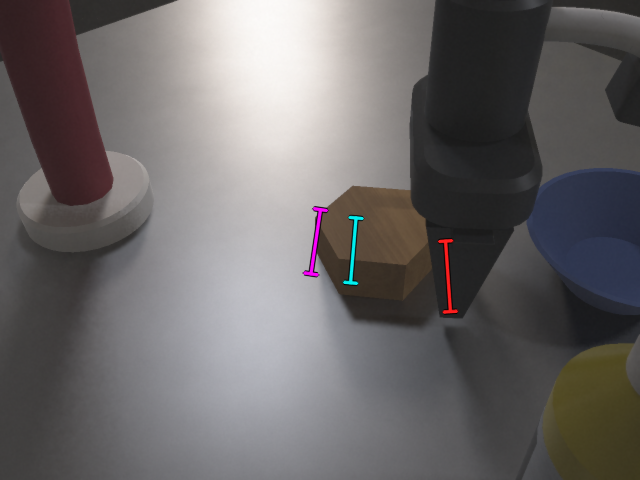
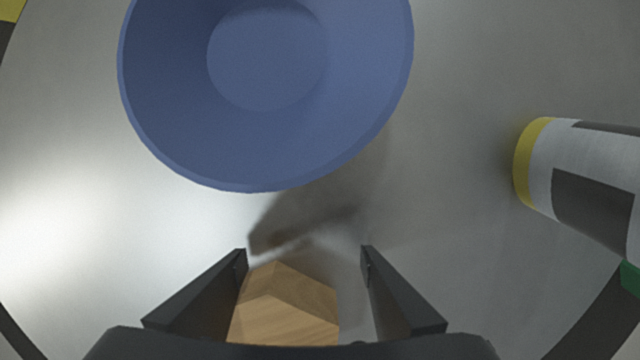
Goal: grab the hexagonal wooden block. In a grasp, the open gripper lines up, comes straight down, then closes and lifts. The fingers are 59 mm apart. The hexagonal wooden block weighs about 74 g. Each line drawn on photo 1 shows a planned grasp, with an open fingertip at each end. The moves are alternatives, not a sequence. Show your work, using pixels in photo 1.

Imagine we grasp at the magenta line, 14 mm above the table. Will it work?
Open fingertips: [311, 273] and [320, 209]
Way in: clear.
The fingers overlap it by 17 mm from their tips.
They meet a corner or a slope.
That's too steep for friction to hold.
Answer: No.

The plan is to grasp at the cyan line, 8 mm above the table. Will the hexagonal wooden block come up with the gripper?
Open fingertips: [350, 282] and [356, 217]
Way in: a finger hits the hexagonal wooden block at [361, 257].
Answer: No.
